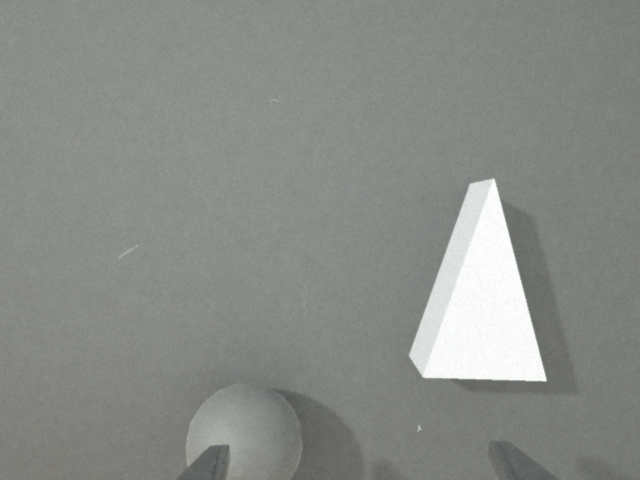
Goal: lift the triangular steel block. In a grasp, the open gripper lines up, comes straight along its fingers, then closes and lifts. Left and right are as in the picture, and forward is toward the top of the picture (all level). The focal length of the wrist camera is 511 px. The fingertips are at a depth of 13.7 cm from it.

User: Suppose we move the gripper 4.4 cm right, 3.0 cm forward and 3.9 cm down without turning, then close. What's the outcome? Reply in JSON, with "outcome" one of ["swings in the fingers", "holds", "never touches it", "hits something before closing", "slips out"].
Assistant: {"outcome": "holds"}

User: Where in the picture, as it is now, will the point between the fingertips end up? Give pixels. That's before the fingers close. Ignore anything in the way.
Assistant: [477, 310]

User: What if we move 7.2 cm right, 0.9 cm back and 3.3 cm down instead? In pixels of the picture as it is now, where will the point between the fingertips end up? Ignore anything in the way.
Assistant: [566, 430]

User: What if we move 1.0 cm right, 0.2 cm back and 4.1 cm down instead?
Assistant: [377, 400]
